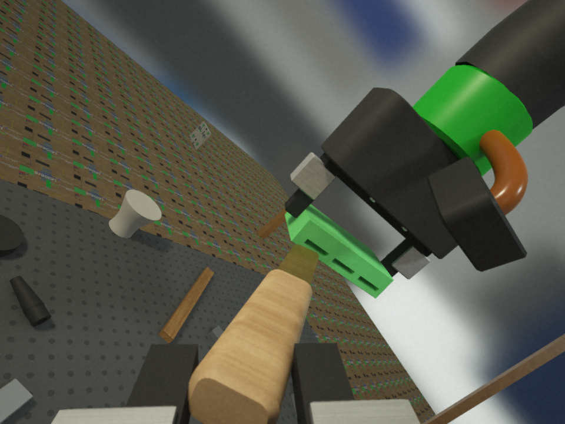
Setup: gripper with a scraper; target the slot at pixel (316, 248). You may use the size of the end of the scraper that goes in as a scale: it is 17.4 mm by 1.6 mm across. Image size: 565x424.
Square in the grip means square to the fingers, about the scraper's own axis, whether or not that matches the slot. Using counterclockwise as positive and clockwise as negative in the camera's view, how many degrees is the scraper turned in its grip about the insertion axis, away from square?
-19°

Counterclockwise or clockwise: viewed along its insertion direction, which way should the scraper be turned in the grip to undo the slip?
It should be turned counterclockwise in the grip.

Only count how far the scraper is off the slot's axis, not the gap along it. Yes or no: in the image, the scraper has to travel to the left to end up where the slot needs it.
No

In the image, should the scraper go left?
No

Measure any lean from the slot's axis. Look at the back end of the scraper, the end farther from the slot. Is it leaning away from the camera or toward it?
Toward it

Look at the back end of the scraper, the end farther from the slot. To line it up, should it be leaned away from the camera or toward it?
Away

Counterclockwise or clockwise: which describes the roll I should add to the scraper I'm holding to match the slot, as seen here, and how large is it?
Clockwise, 17°.

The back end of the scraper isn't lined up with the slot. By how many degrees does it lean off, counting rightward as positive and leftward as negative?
-10°

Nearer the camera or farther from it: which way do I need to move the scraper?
Farther from it.

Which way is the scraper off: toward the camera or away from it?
Toward the camera, 7.1 mm.
